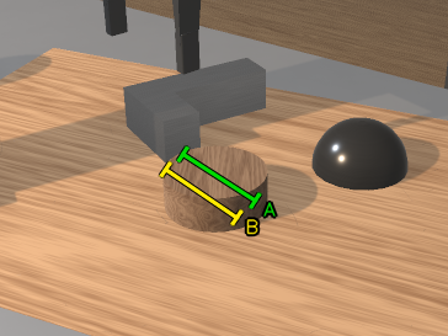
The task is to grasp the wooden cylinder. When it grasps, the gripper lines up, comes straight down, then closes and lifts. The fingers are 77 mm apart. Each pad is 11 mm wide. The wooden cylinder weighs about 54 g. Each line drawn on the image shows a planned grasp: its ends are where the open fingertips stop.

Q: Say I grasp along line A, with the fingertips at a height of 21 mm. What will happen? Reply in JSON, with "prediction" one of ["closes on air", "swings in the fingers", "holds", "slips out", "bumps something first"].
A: {"prediction": "holds"}
